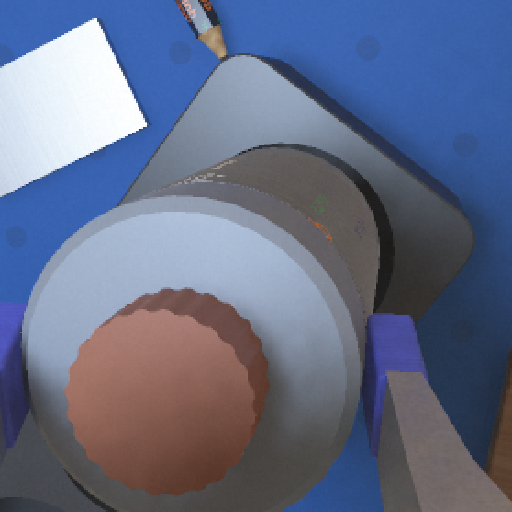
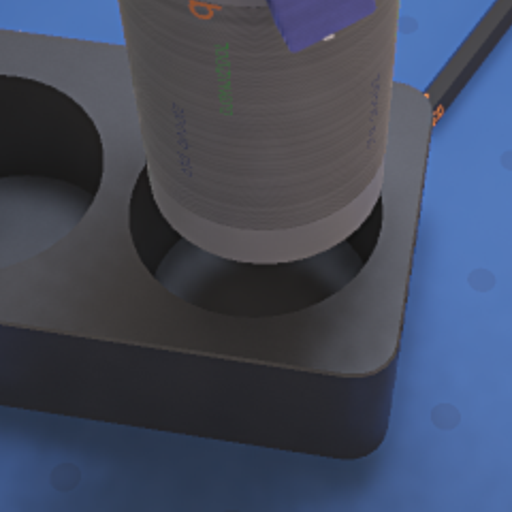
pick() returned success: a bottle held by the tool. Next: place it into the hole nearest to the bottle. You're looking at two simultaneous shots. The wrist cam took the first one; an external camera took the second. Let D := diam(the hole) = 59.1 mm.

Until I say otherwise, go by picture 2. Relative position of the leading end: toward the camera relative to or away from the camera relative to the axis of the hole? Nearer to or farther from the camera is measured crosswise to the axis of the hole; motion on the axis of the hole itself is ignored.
away
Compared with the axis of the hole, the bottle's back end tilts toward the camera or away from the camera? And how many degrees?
0°
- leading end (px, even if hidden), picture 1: (278, 248)
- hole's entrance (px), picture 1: (285, 252)
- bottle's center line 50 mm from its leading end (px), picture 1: (241, 297)
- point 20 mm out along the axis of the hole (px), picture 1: (273, 267)
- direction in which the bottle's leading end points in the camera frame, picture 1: [0.14, -0.17, 0.98]
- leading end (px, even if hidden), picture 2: (267, 171)
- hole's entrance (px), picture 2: (256, 208)
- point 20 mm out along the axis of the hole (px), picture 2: (253, 154)
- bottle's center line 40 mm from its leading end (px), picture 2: (262, 46)
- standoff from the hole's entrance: 1.2 cm
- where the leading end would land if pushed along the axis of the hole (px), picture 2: (268, 202)
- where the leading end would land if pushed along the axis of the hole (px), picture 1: (284, 240)
